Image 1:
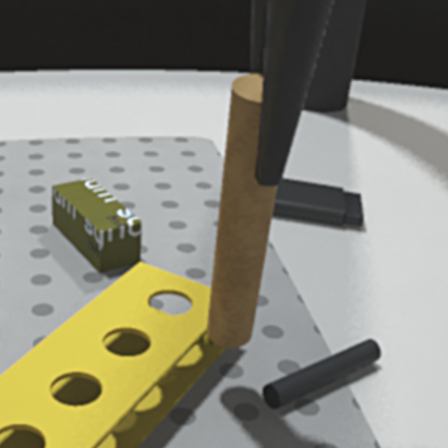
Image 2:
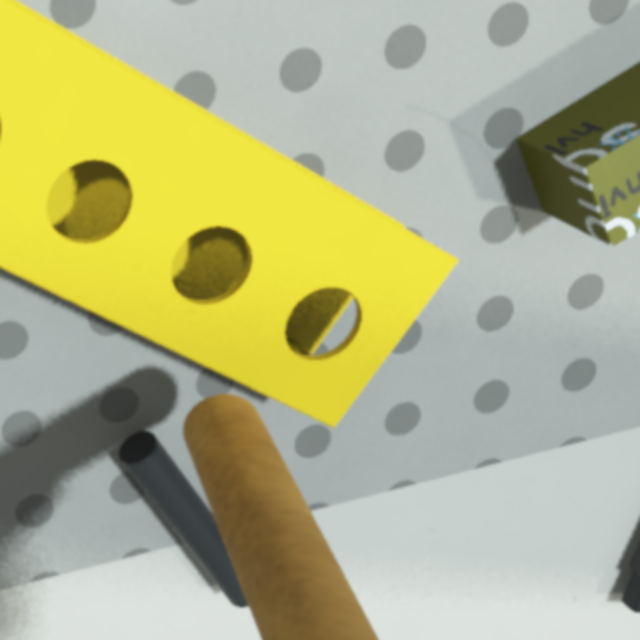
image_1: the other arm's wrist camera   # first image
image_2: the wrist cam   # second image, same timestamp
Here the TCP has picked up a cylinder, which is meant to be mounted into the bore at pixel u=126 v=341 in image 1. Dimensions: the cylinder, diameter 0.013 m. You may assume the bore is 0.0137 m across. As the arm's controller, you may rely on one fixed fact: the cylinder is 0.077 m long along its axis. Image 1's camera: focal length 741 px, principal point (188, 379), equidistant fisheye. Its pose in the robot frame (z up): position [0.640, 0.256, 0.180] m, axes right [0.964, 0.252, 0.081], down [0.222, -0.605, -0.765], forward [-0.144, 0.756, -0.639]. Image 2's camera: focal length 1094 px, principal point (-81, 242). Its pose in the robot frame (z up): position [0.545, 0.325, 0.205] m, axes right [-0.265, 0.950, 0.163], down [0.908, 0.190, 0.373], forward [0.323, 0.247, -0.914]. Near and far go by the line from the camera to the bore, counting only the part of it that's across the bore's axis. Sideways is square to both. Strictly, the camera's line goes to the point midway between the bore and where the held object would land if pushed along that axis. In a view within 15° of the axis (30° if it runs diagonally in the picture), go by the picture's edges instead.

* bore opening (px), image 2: (211, 265)
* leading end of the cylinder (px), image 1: (229, 331)
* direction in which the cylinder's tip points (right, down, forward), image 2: [0.03, -0.35, 0.94]

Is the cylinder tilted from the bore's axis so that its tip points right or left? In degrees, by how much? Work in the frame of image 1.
right, 1 degree
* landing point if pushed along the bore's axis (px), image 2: (214, 419)

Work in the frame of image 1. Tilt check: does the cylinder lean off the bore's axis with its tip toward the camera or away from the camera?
away

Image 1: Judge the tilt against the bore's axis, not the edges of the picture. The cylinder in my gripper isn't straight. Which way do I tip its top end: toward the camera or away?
Away from the camera.
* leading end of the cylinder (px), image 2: (221, 428)
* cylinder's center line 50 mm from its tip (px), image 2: (315, 633)
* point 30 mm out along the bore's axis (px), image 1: (130, 248)

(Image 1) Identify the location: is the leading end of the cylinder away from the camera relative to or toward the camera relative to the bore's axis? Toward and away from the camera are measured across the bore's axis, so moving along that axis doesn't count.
away

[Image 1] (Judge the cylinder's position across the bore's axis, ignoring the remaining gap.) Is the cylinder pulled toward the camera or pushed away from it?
pushed
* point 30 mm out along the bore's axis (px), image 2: (303, 353)
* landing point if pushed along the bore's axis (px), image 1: (228, 339)
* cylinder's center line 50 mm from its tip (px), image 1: (249, 186)

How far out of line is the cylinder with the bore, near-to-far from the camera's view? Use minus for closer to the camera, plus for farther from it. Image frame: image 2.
+24 mm

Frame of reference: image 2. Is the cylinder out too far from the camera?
Yes
